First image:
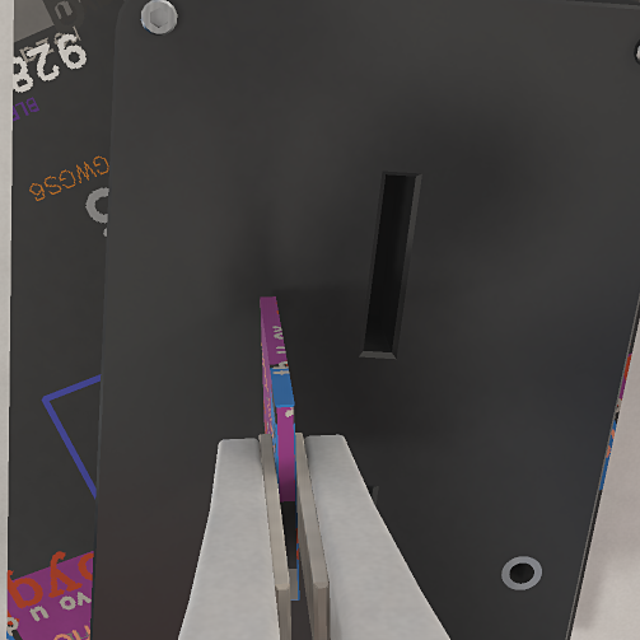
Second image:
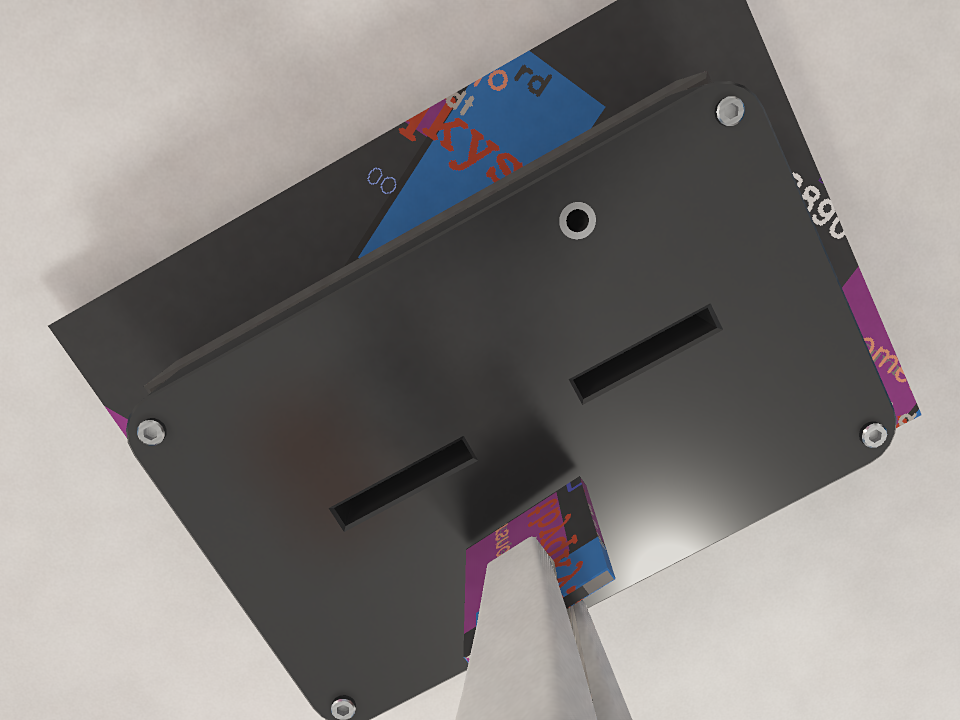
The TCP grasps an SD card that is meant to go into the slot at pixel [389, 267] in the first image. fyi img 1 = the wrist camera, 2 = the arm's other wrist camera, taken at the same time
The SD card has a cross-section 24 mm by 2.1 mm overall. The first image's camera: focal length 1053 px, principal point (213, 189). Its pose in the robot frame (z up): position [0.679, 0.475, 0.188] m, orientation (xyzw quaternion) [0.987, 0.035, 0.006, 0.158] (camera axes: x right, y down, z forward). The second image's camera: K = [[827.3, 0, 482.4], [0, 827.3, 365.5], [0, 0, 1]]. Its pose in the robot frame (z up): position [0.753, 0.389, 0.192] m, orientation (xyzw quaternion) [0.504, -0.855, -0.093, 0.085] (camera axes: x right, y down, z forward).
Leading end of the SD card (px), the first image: (270, 377)
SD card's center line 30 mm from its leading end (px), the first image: (286, 496)
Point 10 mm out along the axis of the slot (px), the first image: (402, 298)
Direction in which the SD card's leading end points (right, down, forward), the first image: [-0.01, -0.27, 0.96]
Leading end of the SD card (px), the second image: (525, 516)
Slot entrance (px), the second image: (403, 484)
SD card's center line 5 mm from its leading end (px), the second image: (527, 529)
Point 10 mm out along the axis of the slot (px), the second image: (400, 507)
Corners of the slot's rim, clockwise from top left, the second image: (333, 509), (462, 440), (473, 459), (345, 527)
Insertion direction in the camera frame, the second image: [-0.05, -0.24, 0.97]
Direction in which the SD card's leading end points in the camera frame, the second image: [-0.01, -0.27, 0.96]
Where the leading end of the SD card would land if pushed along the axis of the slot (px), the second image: (523, 510)
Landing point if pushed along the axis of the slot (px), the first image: (269, 367)

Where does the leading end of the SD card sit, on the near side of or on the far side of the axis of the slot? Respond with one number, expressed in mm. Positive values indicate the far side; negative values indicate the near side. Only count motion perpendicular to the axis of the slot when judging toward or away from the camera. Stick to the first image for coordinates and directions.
+11

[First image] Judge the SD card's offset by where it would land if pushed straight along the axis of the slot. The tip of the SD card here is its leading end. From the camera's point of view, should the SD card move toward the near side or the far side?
Toward the near side.

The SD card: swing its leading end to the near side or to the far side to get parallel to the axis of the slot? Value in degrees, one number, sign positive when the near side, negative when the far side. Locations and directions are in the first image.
+3

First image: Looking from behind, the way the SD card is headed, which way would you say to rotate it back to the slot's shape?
Clockwise.

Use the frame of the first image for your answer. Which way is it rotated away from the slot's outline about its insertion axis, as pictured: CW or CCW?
CCW

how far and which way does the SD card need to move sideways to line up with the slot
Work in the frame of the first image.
19 mm right

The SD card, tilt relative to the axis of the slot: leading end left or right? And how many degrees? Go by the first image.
Left, 1°

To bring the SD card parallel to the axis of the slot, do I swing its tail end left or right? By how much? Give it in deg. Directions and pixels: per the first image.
Left, 1°

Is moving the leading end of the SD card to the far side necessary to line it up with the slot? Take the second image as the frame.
No

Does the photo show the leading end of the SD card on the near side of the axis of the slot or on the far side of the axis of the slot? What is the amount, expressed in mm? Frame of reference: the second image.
Far side, 7 mm
